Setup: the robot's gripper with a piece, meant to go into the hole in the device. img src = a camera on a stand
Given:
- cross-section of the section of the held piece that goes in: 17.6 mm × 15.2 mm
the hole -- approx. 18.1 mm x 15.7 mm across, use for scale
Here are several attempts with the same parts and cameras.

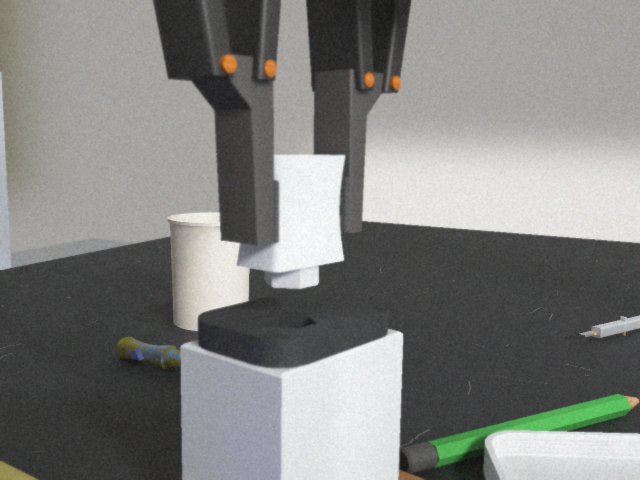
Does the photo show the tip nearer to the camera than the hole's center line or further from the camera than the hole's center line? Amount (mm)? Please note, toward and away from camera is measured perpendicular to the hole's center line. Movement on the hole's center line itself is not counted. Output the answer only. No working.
further, 5.0 mm
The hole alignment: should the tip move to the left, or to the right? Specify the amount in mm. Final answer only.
left, 0.7 mm
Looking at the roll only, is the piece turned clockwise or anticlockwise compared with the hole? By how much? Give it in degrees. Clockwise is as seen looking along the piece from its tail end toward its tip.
clockwise, 1 degree
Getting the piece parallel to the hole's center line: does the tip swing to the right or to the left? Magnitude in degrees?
0 degrees
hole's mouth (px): (289, 321)

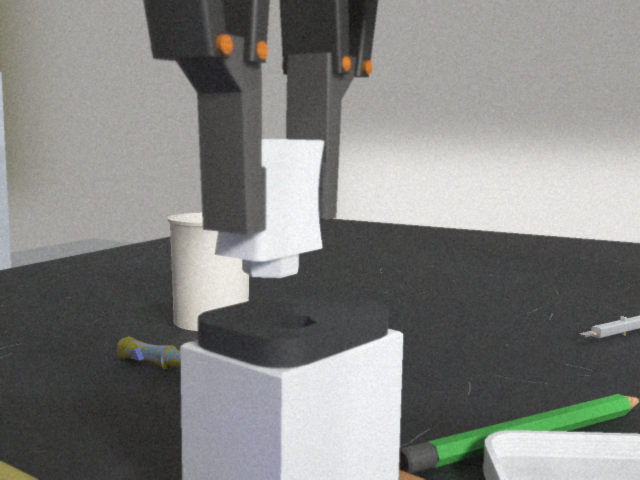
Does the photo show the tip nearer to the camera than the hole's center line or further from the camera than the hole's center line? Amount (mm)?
0.0 mm
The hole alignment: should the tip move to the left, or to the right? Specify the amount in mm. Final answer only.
right, 6.0 mm
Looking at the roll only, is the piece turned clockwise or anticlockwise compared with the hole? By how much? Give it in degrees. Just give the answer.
anticlockwise, 5 degrees
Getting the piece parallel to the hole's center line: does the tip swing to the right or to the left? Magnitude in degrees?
0 degrees
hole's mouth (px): (289, 321)

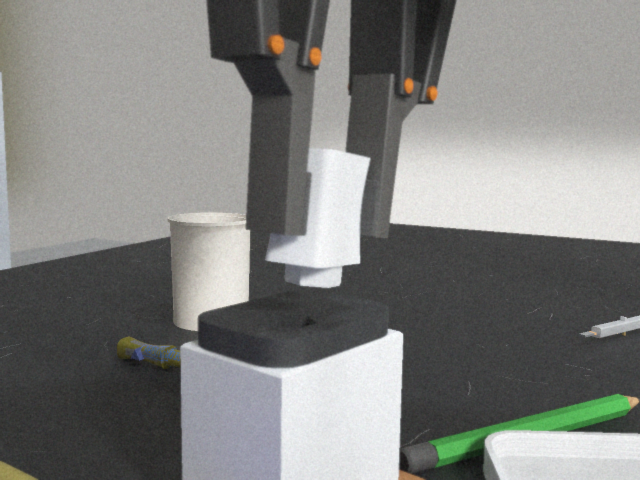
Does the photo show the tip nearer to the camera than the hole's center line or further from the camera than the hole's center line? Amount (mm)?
nearer, 0.9 mm
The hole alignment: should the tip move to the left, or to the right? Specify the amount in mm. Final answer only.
left, 7.1 mm
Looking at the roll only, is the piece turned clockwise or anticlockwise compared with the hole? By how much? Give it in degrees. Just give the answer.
anticlockwise, 15 degrees
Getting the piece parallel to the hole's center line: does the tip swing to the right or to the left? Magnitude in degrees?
right, 5 degrees
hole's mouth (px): (289, 321)

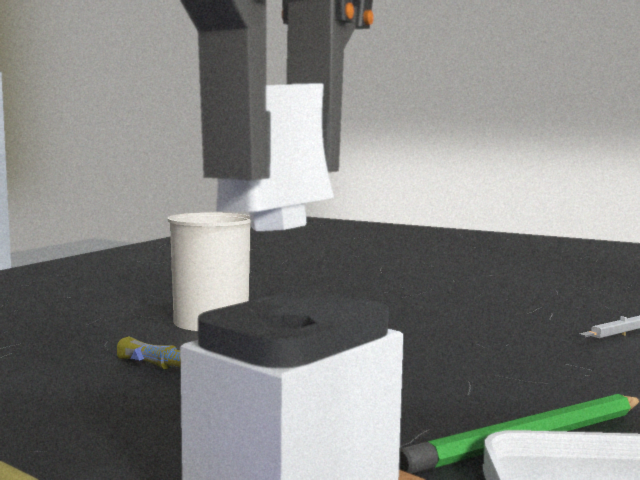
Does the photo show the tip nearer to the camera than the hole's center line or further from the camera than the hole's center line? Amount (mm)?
nearer, 6.5 mm
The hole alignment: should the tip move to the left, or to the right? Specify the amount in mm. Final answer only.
right, 3.4 mm
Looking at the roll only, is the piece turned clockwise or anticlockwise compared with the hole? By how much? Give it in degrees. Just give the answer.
clockwise, 6 degrees
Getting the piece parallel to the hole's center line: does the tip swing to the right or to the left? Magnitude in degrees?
left, 6 degrees
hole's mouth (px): (289, 321)

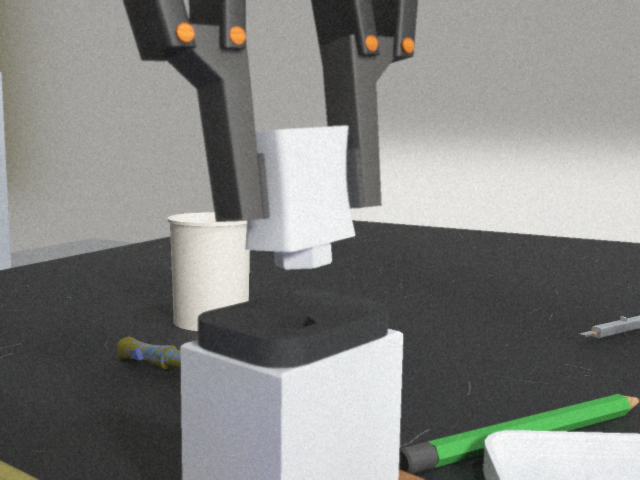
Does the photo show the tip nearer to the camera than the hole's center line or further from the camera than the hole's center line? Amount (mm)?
nearer, 4.6 mm
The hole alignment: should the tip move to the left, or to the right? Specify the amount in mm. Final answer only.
left, 4.2 mm
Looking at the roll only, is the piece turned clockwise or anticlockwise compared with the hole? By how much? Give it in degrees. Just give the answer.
anticlockwise, 2 degrees
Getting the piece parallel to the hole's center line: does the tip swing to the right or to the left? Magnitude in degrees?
left, 5 degrees
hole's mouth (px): (289, 321)

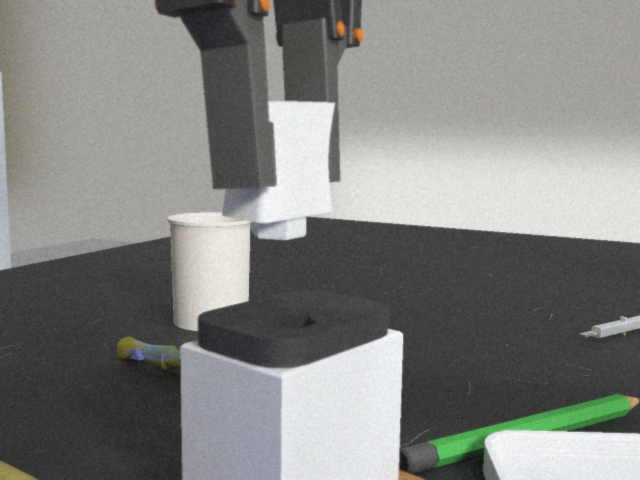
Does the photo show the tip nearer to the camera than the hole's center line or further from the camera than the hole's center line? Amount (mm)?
further, 3.1 mm
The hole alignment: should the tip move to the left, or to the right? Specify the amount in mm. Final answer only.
right, 3.6 mm
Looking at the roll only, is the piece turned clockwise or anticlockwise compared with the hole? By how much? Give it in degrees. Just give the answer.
clockwise, 1 degree
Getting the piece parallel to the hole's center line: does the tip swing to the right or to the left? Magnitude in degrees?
0 degrees
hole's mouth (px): (289, 321)

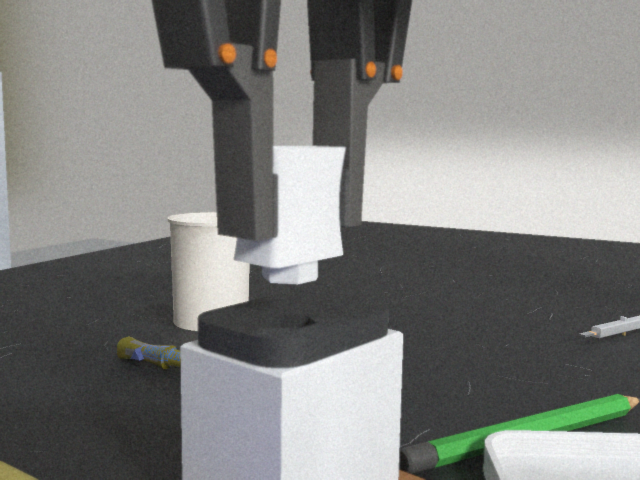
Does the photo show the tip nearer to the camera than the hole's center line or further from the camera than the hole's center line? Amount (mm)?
0.0 mm
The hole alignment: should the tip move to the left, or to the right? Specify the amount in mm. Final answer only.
0.0 mm
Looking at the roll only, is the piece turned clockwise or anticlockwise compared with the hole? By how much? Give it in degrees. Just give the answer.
0 degrees
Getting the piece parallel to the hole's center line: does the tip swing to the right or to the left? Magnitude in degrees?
0 degrees
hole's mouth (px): (289, 321)

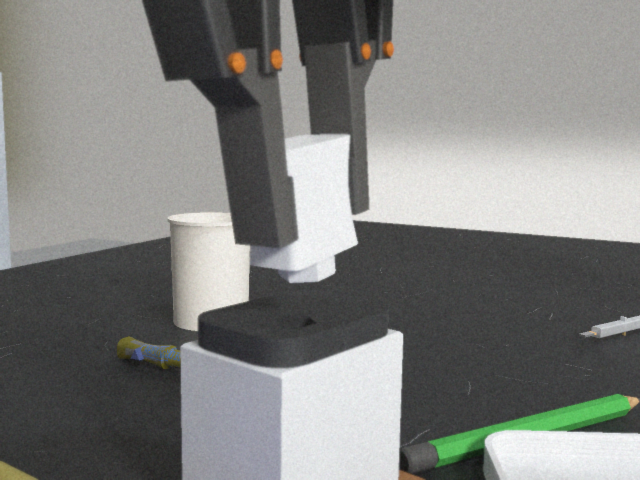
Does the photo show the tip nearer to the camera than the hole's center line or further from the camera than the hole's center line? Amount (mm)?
nearer, 3.8 mm
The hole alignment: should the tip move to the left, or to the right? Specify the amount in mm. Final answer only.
left, 5.4 mm
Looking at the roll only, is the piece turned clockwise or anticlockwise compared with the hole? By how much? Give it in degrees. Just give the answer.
anticlockwise, 4 degrees
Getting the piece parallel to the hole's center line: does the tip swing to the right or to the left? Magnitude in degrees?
left, 6 degrees
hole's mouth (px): (289, 321)
